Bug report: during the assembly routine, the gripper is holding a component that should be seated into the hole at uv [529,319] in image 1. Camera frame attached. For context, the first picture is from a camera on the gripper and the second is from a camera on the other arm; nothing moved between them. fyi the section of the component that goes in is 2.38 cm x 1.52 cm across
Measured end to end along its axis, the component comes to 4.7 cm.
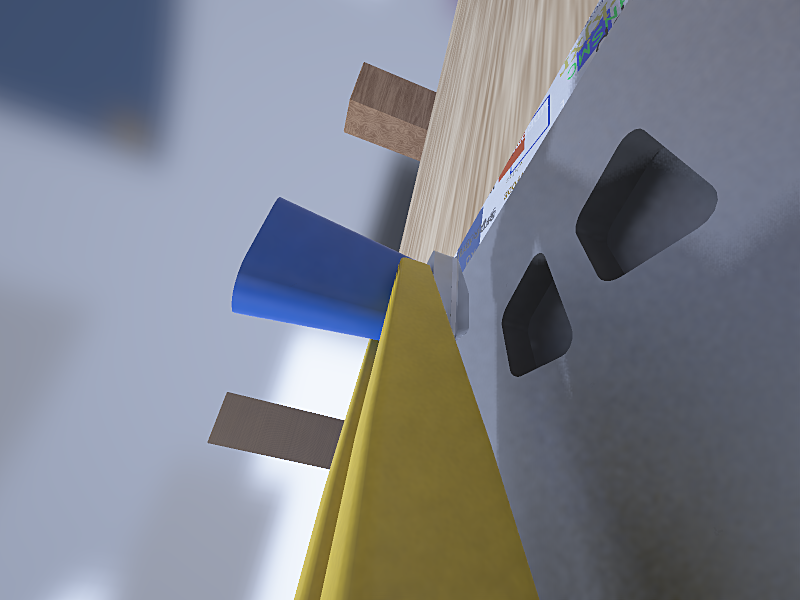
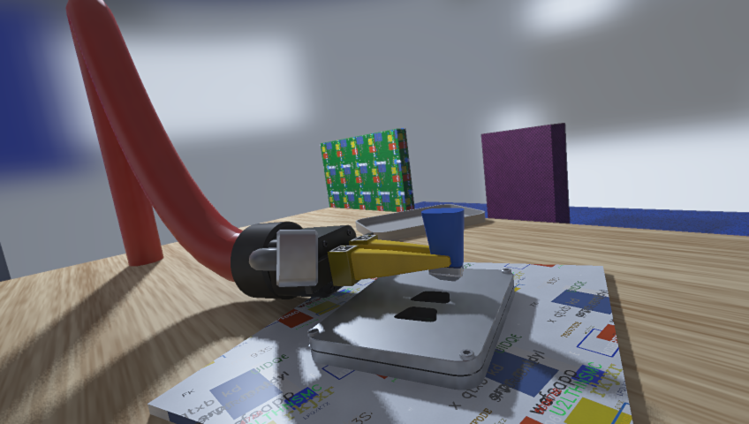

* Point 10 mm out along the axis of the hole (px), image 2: (431, 282)
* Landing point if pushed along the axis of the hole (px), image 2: (450, 290)
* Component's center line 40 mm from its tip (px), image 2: (443, 221)
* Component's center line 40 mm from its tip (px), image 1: (293, 263)

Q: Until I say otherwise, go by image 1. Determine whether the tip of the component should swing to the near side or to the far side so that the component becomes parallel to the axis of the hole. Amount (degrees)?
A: Near side, 1°

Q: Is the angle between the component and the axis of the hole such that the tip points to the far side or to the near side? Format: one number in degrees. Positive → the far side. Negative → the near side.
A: 1
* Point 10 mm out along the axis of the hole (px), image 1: (484, 305)
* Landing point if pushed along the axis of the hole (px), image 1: (492, 328)
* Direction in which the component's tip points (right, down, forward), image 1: [0.93, 0.30, 0.19]

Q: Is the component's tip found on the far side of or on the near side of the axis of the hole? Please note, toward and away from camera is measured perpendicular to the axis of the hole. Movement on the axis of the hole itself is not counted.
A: Far side

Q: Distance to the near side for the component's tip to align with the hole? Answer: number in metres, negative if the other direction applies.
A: 0.0147
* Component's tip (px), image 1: (460, 318)
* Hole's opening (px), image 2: (432, 296)

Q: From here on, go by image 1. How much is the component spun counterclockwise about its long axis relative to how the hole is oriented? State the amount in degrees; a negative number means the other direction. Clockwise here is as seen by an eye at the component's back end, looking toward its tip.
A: -8

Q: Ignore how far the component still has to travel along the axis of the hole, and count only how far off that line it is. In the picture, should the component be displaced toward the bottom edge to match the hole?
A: No

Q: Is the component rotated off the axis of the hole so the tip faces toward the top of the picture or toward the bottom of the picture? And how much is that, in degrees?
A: Down, 1°
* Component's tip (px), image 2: (449, 278)
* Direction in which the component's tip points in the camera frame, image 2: [0.14, 0.97, 0.18]

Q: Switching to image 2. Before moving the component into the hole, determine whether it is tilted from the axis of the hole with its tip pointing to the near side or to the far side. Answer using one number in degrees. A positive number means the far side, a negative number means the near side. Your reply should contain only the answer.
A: 1

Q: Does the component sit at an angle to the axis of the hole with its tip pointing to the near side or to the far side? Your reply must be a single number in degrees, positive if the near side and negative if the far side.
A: -1
